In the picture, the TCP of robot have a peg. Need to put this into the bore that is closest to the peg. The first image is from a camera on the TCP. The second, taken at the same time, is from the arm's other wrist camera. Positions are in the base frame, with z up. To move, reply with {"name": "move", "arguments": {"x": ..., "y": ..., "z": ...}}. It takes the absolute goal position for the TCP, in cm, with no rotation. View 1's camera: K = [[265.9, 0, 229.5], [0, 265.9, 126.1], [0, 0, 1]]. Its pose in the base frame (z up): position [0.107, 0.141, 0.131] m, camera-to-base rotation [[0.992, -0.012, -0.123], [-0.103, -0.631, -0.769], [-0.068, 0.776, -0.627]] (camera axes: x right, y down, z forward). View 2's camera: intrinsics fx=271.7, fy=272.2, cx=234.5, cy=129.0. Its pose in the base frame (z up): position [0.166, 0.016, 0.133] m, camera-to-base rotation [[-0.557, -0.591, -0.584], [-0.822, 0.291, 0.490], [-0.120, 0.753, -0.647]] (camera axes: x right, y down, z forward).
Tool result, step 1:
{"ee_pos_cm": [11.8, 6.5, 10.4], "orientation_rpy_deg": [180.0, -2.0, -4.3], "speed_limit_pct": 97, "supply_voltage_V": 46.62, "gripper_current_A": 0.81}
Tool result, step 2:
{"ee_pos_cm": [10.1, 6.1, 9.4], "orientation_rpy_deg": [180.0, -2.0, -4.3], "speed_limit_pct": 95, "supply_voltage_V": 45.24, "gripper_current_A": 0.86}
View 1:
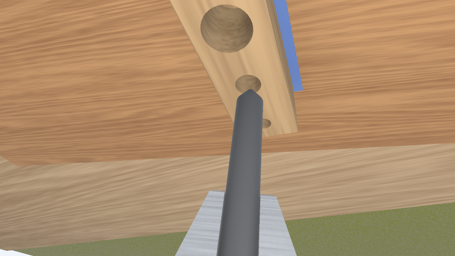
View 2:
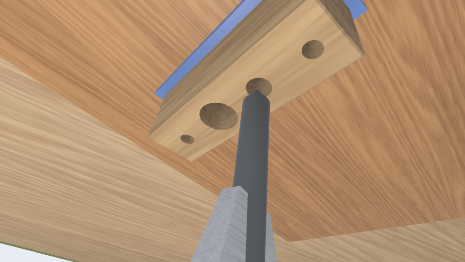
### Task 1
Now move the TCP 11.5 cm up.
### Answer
{"name": "move", "arguments": {"x": 10.1, "y": 6.1, "z": 20.9}}
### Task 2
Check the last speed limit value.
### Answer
95%
